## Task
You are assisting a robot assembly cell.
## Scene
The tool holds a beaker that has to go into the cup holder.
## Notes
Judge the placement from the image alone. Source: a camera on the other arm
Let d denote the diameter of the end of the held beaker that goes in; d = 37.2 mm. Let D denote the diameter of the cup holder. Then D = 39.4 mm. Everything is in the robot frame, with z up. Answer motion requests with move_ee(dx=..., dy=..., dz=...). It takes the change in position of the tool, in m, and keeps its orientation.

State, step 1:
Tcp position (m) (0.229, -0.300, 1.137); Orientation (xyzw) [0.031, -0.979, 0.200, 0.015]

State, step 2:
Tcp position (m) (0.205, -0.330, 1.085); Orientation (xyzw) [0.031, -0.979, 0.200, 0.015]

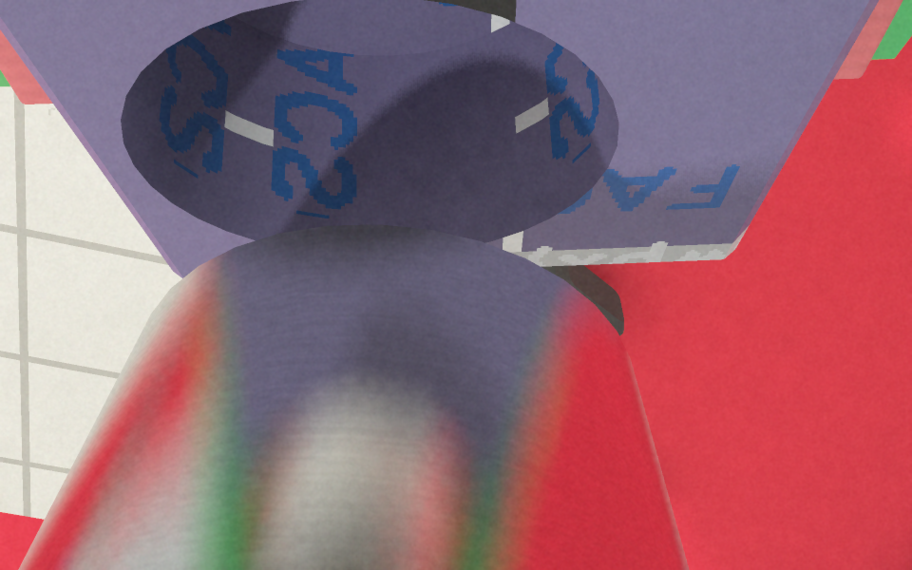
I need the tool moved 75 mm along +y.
move_ee(dx=0.000, dy=0.075, dz=0.000)

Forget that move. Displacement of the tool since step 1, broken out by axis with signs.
(-0.024, -0.030, -0.052)
